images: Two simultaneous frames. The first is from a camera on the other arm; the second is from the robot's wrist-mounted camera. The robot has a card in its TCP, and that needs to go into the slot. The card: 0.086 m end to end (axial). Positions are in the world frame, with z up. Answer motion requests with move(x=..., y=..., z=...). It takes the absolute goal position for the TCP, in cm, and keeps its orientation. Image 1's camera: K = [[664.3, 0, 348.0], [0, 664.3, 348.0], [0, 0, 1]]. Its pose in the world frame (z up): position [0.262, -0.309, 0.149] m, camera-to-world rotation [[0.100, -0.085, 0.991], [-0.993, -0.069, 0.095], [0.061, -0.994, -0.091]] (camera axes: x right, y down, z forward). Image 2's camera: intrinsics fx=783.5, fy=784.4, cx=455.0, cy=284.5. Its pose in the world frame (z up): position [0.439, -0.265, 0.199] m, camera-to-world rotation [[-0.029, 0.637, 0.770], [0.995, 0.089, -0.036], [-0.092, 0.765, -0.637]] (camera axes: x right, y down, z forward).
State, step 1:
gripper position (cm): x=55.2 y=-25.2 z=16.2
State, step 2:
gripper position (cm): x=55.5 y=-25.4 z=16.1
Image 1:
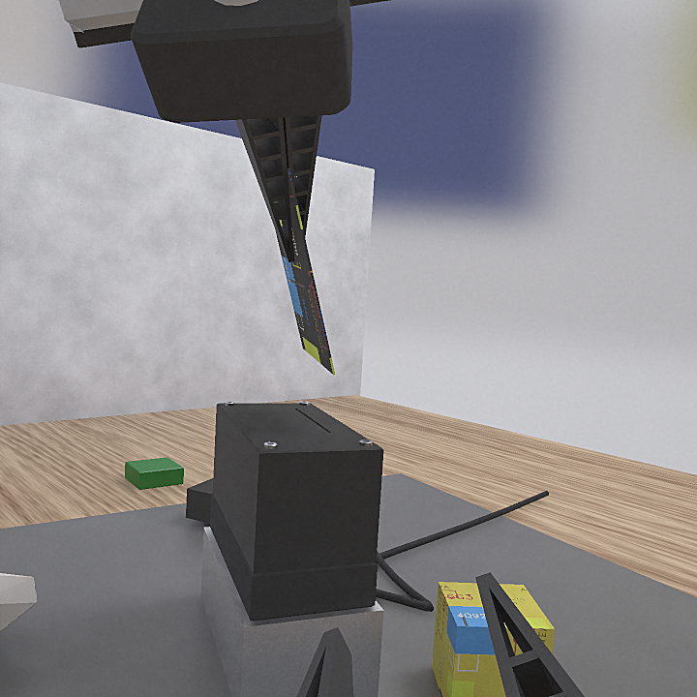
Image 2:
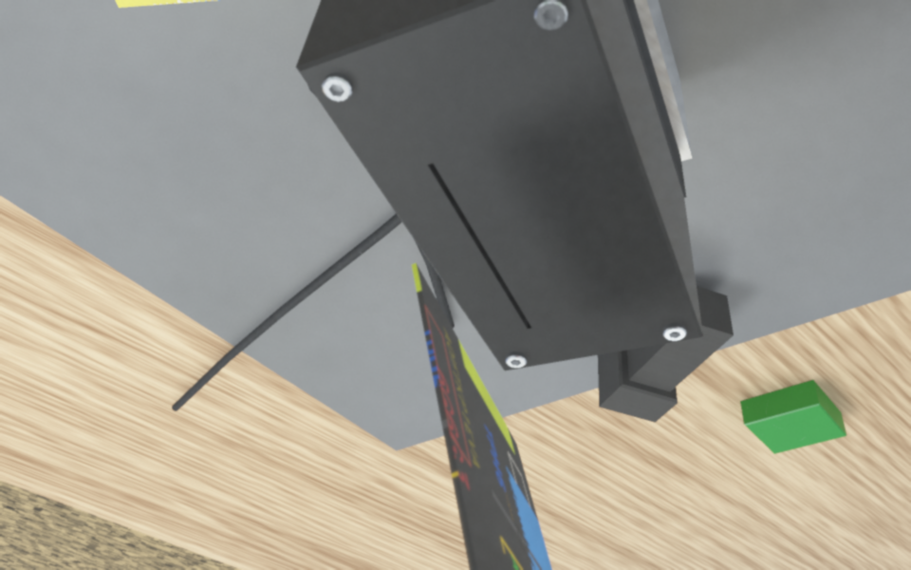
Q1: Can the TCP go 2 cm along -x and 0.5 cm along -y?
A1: move(x=53.5, y=-25.9, z=16.1)

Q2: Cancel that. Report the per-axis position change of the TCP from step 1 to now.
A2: x=0.3 y=-0.2 z=-0.1

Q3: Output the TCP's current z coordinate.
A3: 16.1
